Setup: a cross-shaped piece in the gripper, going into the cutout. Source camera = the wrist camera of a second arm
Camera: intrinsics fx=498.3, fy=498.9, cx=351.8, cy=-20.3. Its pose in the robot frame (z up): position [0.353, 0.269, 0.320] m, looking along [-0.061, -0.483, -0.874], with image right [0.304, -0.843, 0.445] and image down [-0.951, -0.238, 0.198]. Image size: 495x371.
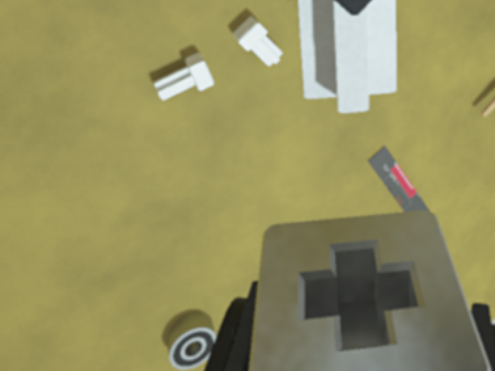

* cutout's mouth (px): [359, 288]
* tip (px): [349, 90]
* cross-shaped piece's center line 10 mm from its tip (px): [347, 22]
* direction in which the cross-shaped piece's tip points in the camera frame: [0.03, 0.96, 0.27]
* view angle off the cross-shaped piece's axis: 62°
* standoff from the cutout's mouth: 21.6 mm
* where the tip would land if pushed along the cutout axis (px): [354, 221]
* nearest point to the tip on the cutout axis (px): [354, 139]
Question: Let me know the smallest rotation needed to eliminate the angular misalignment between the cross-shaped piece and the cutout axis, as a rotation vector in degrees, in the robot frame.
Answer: [0, 0, 0]
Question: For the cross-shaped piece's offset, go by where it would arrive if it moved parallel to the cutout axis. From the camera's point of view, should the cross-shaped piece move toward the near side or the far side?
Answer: Toward the near side.
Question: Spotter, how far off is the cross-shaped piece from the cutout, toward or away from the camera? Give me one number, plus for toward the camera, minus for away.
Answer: -11.7 mm
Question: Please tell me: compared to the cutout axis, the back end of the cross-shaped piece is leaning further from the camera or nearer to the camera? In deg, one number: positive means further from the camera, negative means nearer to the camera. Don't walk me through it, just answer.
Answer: 0
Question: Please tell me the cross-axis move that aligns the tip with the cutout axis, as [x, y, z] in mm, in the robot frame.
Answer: [-2.1, 4.2, 10.7]
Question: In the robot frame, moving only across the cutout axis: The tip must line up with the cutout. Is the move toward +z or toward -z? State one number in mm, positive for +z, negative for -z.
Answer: 10.7
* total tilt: 0°
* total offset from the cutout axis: 11.7 mm
